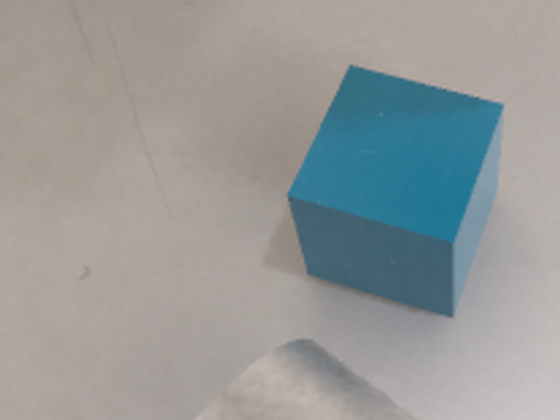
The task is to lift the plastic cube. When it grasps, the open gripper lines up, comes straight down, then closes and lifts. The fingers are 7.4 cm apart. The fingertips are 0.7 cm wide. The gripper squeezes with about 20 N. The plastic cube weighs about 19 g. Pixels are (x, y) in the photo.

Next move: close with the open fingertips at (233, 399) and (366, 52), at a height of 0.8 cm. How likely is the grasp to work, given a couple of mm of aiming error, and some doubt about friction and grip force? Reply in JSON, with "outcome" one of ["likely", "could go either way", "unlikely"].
{"outcome": "could go either way"}
